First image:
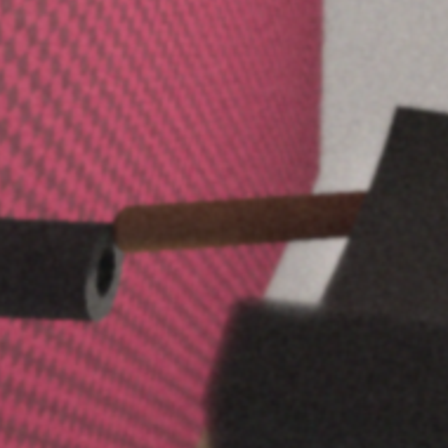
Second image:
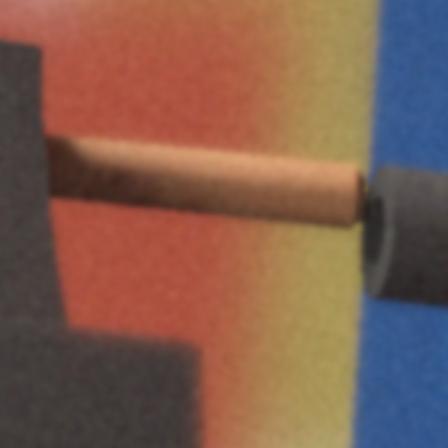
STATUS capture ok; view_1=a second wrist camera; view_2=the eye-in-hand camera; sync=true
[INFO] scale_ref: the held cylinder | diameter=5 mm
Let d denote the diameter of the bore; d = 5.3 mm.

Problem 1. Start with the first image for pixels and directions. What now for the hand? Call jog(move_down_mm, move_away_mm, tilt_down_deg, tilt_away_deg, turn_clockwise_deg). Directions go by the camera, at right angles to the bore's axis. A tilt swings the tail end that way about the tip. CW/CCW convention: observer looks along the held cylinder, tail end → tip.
jog(4.2, -0.8, 6, 4, 0)
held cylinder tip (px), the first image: (118,230)
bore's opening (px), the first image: (105,271)
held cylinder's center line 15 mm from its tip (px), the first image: (266,220)
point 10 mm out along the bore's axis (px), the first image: (207,275)
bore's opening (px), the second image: (376,231)
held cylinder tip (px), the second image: (363,198)
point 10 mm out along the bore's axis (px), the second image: (245,214)
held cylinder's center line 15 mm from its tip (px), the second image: (171,178)
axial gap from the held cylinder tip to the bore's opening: 0.4 mm
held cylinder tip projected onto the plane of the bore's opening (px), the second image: (367,199)
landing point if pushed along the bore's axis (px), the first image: (115,229)
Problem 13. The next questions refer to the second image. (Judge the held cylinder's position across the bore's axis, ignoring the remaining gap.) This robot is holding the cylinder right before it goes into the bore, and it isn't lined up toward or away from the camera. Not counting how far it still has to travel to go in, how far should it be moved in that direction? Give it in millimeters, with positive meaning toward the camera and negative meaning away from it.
+3.6 mm
